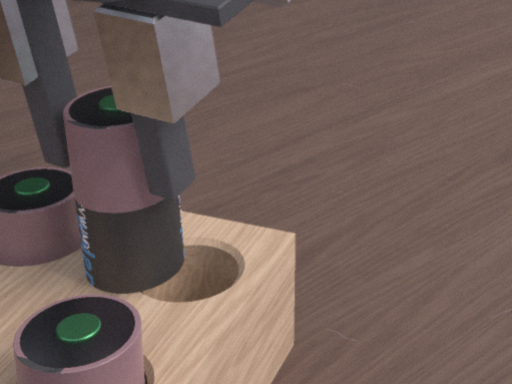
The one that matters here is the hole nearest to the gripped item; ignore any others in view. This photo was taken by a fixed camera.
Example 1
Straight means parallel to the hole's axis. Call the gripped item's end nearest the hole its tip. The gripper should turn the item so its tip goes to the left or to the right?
So the tip goes to the left.

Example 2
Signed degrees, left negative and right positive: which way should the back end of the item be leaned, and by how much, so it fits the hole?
+3°

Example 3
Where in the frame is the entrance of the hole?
(188, 267)

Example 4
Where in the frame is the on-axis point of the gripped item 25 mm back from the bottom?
(128, 201)

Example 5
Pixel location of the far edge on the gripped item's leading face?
(135, 237)

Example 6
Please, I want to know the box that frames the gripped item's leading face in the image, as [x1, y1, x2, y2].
[85, 236, 184, 294]

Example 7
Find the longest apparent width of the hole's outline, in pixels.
103 px

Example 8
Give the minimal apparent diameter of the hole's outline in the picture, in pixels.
57 px

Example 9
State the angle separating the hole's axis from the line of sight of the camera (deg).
56 degrees

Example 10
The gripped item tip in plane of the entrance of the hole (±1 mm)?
yes

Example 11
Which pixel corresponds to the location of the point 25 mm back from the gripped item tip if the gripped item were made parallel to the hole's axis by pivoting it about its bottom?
(132, 200)

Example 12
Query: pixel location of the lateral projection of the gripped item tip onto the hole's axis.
(188, 265)

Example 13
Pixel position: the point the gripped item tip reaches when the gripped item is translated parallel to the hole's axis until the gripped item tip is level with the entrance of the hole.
(135, 266)
